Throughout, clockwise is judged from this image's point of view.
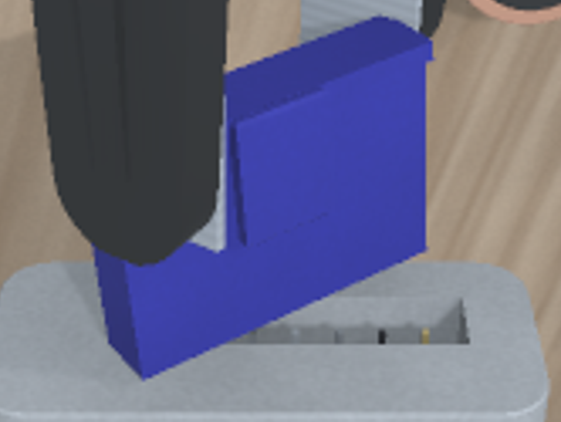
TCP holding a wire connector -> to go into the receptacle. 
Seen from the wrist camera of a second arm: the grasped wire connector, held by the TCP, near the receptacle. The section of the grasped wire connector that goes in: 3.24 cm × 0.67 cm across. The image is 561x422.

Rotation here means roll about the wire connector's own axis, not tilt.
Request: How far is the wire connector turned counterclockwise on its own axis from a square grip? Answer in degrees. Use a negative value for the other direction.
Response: -25
